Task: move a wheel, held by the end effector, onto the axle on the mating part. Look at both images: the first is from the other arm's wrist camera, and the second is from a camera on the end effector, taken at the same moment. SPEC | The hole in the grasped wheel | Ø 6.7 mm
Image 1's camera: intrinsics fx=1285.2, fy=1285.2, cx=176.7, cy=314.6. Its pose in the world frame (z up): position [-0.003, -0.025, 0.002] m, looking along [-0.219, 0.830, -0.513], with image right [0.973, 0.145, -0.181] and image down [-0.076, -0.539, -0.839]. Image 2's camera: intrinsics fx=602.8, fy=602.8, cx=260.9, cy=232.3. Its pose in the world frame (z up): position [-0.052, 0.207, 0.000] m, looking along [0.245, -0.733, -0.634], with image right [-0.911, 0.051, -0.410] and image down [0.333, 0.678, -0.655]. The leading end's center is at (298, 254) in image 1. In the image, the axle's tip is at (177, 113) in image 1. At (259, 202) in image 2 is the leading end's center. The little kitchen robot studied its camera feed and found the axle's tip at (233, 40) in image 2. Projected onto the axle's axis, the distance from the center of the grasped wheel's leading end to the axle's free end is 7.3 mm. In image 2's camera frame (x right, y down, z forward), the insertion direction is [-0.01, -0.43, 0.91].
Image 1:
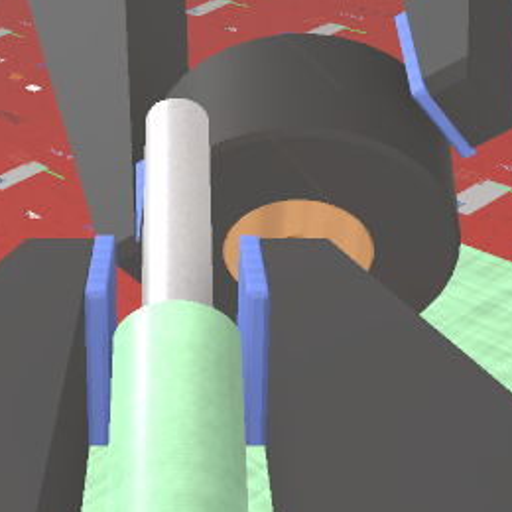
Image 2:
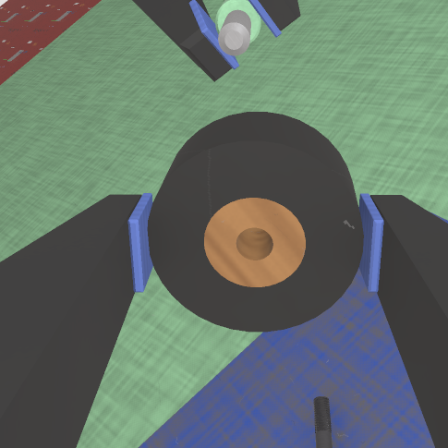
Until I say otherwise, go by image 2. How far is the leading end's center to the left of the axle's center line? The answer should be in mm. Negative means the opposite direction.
-4.9
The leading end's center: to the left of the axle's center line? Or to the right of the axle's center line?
right
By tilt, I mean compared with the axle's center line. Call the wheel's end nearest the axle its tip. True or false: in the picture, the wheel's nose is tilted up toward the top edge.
True
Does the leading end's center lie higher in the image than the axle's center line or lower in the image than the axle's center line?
lower
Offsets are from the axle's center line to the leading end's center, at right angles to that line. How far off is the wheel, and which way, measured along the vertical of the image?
31.4 mm toward the bottom
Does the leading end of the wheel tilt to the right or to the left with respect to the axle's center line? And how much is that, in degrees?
3° right
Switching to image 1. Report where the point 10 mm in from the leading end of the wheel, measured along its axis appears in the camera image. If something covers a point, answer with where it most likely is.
(298, 198)
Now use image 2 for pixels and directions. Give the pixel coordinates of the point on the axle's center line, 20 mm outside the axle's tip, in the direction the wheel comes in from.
(229, 56)
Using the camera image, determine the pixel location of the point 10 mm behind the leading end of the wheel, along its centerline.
(256, 224)
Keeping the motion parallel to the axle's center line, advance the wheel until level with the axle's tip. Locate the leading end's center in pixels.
(259, 190)
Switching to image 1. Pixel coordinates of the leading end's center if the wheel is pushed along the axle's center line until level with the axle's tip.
(301, 299)
